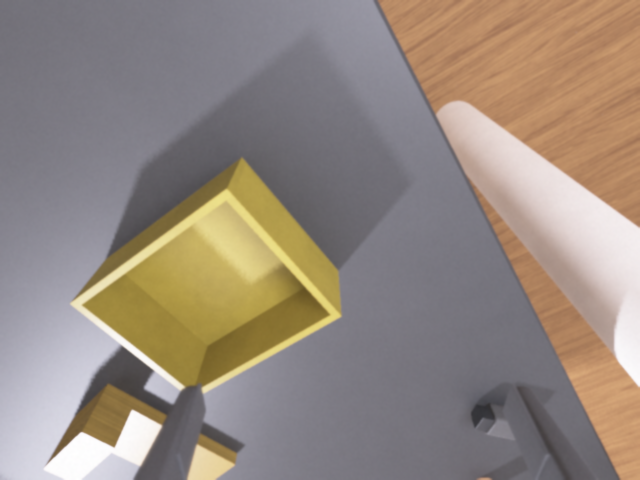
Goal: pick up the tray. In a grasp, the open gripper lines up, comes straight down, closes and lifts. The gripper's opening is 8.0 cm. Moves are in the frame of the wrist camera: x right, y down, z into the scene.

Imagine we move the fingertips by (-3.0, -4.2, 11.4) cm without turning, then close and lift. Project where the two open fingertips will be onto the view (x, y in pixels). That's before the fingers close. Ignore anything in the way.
(205, 239) and (356, 239)

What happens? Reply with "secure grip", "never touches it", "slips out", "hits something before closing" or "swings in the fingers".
secure grip

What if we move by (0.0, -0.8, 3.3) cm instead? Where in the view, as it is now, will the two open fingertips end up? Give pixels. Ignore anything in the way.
(230, 337) and (464, 338)

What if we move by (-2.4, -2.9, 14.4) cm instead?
(227, 261) and (361, 261)
